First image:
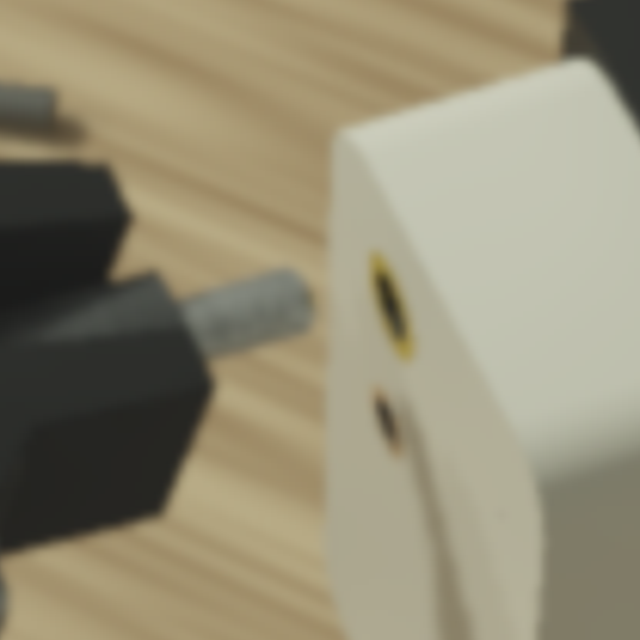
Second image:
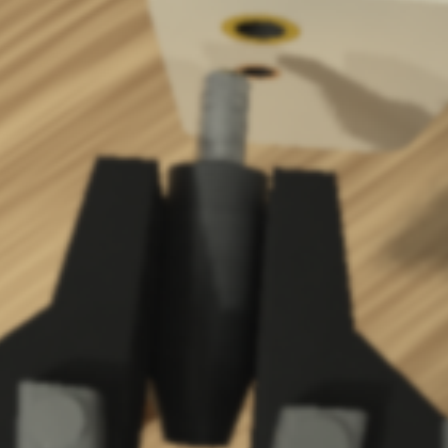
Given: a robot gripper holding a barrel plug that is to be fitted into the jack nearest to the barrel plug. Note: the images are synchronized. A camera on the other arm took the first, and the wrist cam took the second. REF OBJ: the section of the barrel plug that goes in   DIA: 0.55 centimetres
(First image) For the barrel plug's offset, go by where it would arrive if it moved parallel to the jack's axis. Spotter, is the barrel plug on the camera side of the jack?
No
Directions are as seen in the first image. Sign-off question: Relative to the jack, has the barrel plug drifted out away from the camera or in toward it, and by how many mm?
Out away from the camera, 2.2 mm
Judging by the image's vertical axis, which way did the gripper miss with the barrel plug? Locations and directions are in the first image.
Up
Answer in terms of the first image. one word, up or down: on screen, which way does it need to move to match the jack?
down
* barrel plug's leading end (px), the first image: (306, 296)
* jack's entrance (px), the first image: (391, 306)
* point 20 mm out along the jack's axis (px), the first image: (144, 384)
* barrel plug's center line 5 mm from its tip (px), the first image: (245, 314)
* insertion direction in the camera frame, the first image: [0.93, -0.26, 0.26]
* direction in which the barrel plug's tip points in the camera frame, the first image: [0.93, -0.25, 0.28]
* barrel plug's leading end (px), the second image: (226, 75)
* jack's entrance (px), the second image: (260, 29)
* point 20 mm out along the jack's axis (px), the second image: (248, 207)
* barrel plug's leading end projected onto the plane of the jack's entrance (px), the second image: (229, 28)
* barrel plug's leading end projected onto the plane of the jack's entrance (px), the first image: (373, 275)
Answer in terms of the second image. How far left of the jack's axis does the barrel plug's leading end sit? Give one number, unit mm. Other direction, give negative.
+3.4
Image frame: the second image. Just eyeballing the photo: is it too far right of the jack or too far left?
It's too far left.
